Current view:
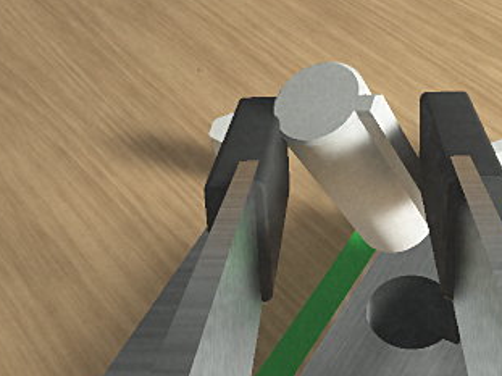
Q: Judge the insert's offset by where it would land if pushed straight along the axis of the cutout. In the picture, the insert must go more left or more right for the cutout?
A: More right
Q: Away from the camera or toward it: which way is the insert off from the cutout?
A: away
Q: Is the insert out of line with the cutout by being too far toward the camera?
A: No
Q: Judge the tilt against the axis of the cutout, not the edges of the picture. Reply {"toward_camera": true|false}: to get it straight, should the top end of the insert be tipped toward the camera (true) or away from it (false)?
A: {"toward_camera": false}
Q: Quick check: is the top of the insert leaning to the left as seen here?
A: Yes.
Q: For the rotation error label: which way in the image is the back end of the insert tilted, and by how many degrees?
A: Left, 16°
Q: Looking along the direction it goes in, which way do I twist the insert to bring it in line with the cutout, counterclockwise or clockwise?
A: Twist it 8° clockwise.
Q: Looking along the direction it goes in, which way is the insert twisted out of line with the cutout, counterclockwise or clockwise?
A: It's twisted 8° counterclockwise out of line.
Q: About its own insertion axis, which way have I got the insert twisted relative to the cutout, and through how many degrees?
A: Counterclockwise, through 8 degrees.
